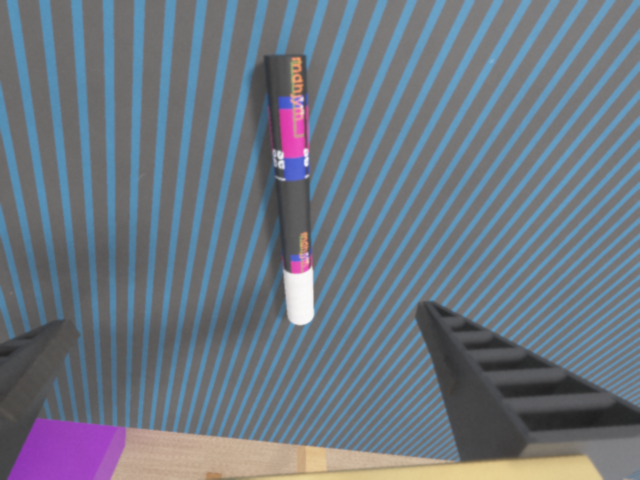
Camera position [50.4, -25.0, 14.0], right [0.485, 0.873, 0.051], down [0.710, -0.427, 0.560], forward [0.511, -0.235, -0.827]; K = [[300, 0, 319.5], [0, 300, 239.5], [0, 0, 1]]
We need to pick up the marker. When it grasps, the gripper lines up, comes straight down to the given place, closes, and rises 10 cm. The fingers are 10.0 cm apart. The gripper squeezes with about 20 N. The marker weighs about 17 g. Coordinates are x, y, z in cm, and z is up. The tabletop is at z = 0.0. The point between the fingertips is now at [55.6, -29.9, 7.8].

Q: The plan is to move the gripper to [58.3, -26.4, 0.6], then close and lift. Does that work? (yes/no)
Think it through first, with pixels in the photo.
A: Open fingertips: [258, 218] and [452, 210]
Their height above the table: 0.6 cm
Way in: clear.
The fingers overlap it by 1.0 cm from their tips.
Width at the pads: 1.5 cm
Once gripped, the pads press on it head-on.
Weight: about 17 g
Center of mass: [294, 219], 0.0 cm horizontally from the middle of where it's gripped
The pads can hold that.
Answer: yes

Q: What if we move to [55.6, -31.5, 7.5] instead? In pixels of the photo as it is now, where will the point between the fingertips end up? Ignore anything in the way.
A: [210, 328]

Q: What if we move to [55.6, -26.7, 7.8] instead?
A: [344, 275]
